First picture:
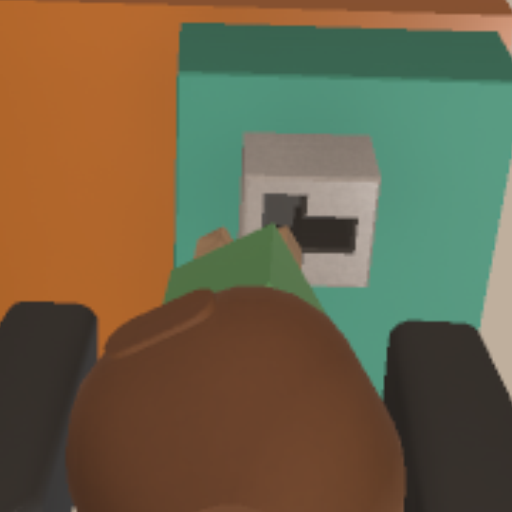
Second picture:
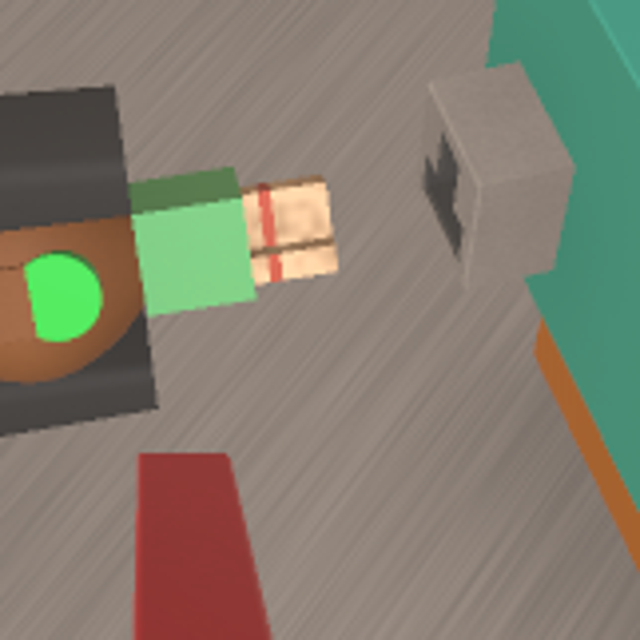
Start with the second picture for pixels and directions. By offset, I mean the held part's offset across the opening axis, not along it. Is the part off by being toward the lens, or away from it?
Away from the lens, 9.0 mm.

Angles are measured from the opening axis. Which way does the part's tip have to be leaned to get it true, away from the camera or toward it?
Away

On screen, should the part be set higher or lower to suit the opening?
higher

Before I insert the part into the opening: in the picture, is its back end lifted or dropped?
Lifted

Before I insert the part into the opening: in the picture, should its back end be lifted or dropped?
Dropped
